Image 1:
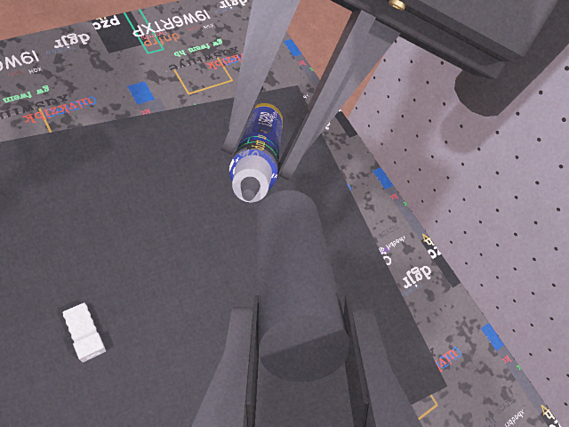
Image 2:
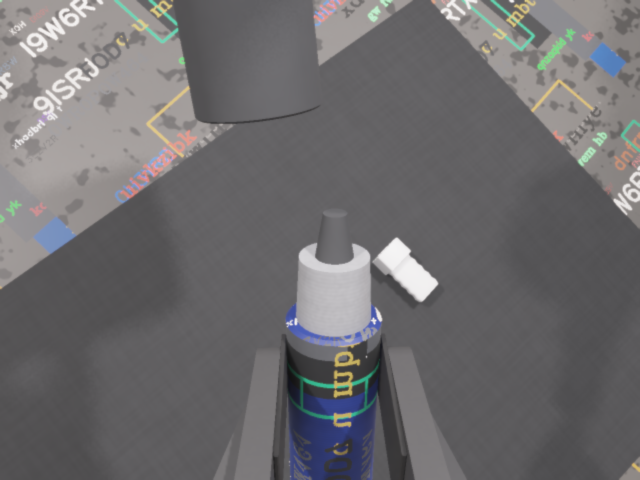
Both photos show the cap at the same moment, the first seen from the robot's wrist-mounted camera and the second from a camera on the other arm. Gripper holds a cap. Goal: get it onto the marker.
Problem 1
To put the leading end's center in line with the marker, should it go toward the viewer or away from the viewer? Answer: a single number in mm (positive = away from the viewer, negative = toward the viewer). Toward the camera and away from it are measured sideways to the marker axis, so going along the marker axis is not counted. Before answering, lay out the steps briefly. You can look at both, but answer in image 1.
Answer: Image 1: leading end at [287, 217], marker at [248, 195]
Image 2: leading end at [259, 110], marker at [335, 212]
Let g be the gap along the axis, d the offset away from image 1's camera, and s the offset to the right in image 1
s ≈ 11.9 mm
In image 1 it looks 3.5 mm out along the axis: 0.41 g + 0.91 d - 0.09 s = 3.5
In image 2 it looks 13.4 mm out along the axis: 0.93 g + 0.35 d - 0.13 s = 13.4
Solving: g = 17.1 mm, d = -2.7 mm
=> 2.7
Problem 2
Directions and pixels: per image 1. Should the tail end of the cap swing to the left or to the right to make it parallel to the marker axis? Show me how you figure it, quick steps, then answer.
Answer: Leading end at [287, 217]
30 mm back along its center line: [296, 287]
If it were straight, that would be at [284, 279]
The difference has a component of 12.9 px to the right
At about 4.65 px/mm, that's 12.9 / 4.65 = 2.8 mm
Its tail end leans asin(2.8 / 30) = 5° that way, so its leading end points to the left
=> left
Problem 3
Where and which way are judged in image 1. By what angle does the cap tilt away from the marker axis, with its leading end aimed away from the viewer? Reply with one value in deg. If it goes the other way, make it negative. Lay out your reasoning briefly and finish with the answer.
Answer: If it were straight, the cap would be seen about 26° from end-on
It's seen about 30° from end-on
Its tail end leans 30 - 26 = 4° away from the viewer, so its leading end points toward the viewer
=> -4
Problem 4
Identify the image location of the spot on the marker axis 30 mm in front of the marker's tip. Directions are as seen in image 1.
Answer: [237, 244]
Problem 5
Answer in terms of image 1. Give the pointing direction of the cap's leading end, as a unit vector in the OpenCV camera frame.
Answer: [-0.06, -0.50, 0.87]
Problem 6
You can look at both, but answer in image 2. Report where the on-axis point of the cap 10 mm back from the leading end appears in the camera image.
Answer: [247, 30]
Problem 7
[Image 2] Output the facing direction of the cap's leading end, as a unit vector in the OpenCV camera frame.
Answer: [0.10, 0.91, 0.39]
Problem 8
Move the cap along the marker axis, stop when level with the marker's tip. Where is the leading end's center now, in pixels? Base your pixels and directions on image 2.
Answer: [264, 228]
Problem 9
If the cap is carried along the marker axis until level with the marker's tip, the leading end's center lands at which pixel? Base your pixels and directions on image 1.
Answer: [288, 192]
